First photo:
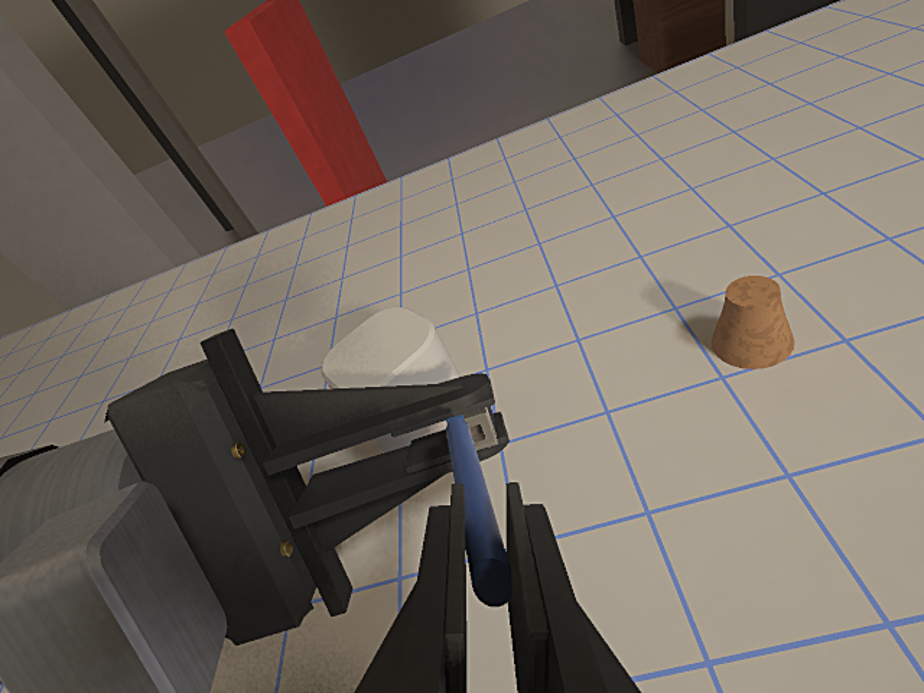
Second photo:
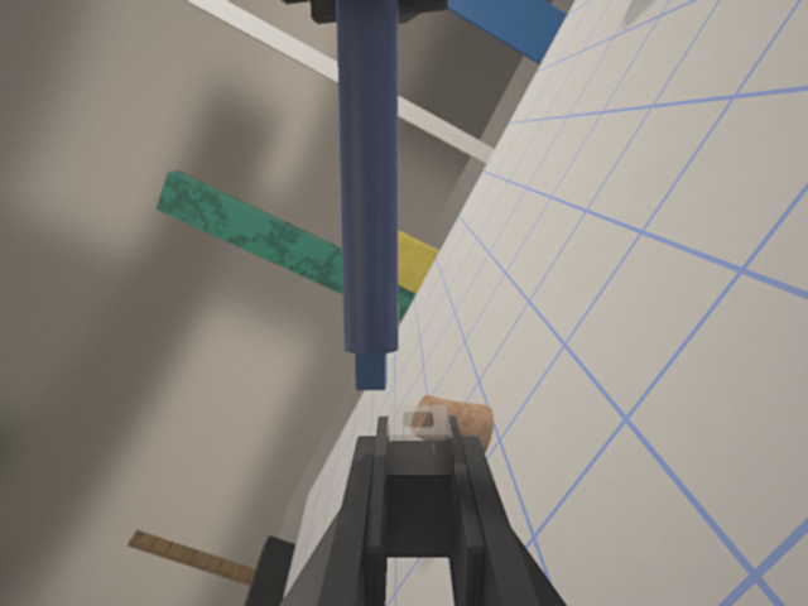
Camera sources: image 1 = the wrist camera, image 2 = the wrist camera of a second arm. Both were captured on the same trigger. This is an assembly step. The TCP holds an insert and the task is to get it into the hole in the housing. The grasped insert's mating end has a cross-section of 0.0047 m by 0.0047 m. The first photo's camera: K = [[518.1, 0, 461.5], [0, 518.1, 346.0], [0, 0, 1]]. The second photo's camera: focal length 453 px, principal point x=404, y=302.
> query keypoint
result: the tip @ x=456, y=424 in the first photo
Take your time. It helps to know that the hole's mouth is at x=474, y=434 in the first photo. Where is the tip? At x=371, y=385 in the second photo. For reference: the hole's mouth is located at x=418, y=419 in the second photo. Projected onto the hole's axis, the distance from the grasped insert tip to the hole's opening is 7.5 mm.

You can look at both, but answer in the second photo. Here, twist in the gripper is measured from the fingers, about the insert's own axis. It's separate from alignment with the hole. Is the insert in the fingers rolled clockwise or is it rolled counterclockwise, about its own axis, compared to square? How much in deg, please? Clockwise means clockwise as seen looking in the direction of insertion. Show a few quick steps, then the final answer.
Across its tip, its midline runs from x=356, y=385 to x=386, y=385
Square in the fingers, that would run from x=358, y=384 to x=386, y=387
So it's rolled about 16° counterclockwise
Answer: Counterclockwise, 16 degrees
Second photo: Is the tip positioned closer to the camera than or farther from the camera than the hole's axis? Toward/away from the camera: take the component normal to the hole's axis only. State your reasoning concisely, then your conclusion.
The second photo: tip at x=371, y=385, hole at x=418, y=419
The first photo: tip at x=456, y=424, hole at x=474, y=434
Let g be the gap along the axis, d the offset away from the second photo's camera, and s the offset to the right in the second photo
s ≈ -7.4 mm
In the second photo it looks 4.9 mm out along the axis: 0.86 g + 0.5 d + 0.03 s = 4.9
In the first photo it looks -4.8 mm across the axis (right is positive): 0.95 d + 0.3 s = -4.8
Solving: g = 7.5 mm, d = -2.7 mm
Answer: Closer
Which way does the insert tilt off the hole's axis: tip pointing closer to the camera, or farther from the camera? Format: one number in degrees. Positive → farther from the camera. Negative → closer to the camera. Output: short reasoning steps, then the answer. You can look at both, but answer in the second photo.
Tip at x=371, y=385
50 mm back along its center line: x=367, y=34
If it were straight, that would be at x=364, y=20
The difference has a component of 12.5 px farther from the camera
At about 2.43 px/mm, that's 12.5 / 2.43 = 5.1 mm
Its rear end leans asin(5.1 / 50) = 6° that way, so its tip points closer to the camera
Answer: -6
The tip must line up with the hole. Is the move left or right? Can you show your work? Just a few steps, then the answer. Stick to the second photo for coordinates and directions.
Tip at x=371, y=385, hole at x=418, y=419
Gap along the axis ≈ 7.5 mm
Pushed straight in, it lands at x=372, y=428
Its miss has a component of 45.8 px left
Scale that way ≈ 6.16 px/mm
Offset = 45.8 / 6.16 = 7.4 mm
Answer: Right
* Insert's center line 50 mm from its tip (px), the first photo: x=480, y=527
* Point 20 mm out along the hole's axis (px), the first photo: x=476, y=467
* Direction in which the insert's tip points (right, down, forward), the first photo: [-0.09, -0.21, 0.97]
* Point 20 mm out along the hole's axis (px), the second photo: x=419, y=303
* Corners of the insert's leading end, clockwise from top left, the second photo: x=358, y=380, x=387, y=380, x=385, y=391, x=354, y=390
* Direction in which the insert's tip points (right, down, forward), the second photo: [0.00, 0.98, 0.17]
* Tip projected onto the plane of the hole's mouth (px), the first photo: x=457, y=414
